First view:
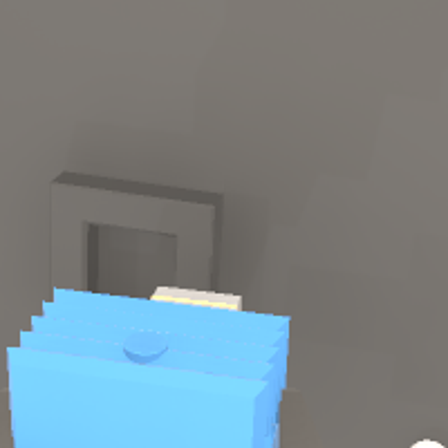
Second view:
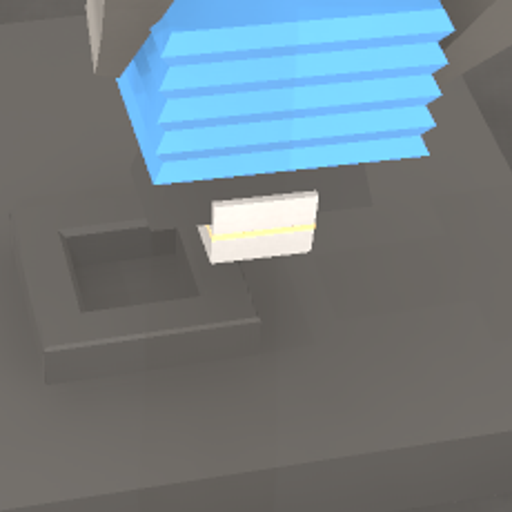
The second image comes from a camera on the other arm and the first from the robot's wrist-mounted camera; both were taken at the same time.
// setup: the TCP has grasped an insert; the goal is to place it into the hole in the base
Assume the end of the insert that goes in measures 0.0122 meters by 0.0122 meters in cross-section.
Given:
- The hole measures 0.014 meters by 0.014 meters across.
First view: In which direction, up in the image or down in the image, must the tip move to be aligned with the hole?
up
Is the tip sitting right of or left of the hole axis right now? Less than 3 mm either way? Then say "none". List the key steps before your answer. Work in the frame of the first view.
Tip at (199, 326), hole at (128, 273)
Gap along the axis ≈ 6.4 mm
Pushed straight in, it lands at (210, 308)
Its miss has a component of 82.5 px right
Scale that way ≈ 6.27 px/mm
Offset = 82.5 / 6.27 = 13.2 mm
Answer: right
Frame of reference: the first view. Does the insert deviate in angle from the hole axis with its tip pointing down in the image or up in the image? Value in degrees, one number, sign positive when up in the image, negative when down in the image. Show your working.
Tip at (199, 326)
30 mm back along its center line: (146, 438)
If it were straight, that would be at (135, 430)
The difference has a component of 6.0 px down in the image
At about 7.0 px/mm, that's 6.0 / 7.0 = 0.9 mm
Its rear end leans asin(0.9 / 30) = 2° that way, so its tip points up in the image
Answer: 2
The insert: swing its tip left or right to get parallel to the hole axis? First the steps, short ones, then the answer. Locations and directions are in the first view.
Tip at (199, 326)
30 mm back along its center line: (146, 438)
If it were straight, that would be at (135, 430)
The difference has a component of 10.6 px right
At about 7.83 px/mm, that's 10.6 / 7.83 = 1.4 mm
Its rear end leans asin(1.4 / 30) = 3° that way, so its tip points left
Answer: right
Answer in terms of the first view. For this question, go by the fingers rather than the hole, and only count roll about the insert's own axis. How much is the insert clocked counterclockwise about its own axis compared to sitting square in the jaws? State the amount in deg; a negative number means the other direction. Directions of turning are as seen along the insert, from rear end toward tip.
-1
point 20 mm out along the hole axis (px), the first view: (81, 329)
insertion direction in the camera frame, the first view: [0.27, -0.36, 0.89]
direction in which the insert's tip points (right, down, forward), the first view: [0.23, -0.39, 0.89]
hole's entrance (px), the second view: (131, 261)
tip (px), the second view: (247, 225)
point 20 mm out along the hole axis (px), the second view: (129, 127)
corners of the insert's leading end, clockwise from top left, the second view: (188, 198), (280, 188), (307, 252), (211, 263)
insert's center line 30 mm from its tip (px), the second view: (270, 9)
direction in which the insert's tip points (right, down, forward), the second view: [-0.08, 0.63, 0.77]
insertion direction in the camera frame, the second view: [-0.03, 0.64, 0.77]
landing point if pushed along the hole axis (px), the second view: (245, 266)
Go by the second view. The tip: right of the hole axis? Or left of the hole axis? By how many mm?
right, 13.8 mm
